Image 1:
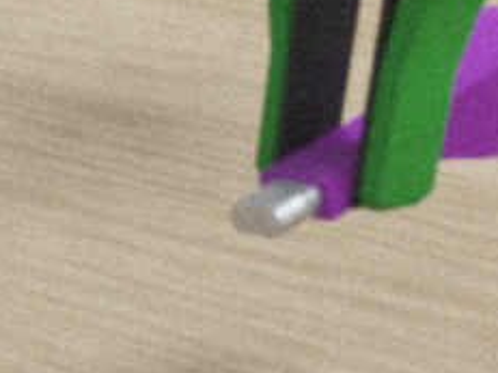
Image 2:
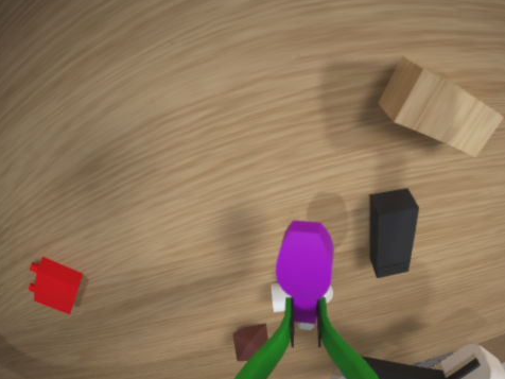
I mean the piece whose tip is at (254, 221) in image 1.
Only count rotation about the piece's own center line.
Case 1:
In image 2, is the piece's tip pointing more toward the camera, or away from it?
Away
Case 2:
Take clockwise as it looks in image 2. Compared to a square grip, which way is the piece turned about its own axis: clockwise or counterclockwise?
Clockwise
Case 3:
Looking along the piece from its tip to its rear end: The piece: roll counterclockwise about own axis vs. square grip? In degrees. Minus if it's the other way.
+7.5
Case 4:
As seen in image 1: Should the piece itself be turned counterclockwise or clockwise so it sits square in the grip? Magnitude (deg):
Clockwise, 7.5 deg
